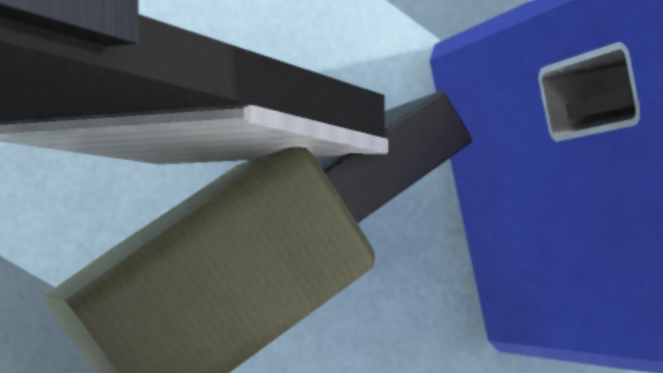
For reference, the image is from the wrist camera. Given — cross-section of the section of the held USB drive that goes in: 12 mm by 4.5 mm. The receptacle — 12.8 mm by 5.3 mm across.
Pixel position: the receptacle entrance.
(586, 94)
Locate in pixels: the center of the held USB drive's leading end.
(427, 124)
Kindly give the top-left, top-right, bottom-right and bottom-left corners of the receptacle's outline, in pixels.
(541, 74), (624, 47), (638, 117), (553, 136)
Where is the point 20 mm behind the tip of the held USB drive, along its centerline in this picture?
(219, 269)
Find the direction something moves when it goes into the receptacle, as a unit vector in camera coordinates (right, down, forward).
[0.90, -0.23, 0.36]
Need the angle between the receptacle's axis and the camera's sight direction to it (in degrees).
58.2
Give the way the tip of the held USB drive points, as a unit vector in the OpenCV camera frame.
[0.76, -0.57, 0.31]
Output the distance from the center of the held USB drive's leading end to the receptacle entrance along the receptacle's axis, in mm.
12
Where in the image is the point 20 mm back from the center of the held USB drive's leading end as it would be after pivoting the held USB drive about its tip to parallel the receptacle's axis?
(178, 174)
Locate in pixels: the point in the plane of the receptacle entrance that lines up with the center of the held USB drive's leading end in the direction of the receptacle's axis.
(564, 97)
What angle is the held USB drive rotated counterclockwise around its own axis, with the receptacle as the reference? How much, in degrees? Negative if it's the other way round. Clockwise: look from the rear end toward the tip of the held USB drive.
0.2
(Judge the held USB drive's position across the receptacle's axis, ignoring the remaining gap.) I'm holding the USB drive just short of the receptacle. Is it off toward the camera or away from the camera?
It's off away from the camera.
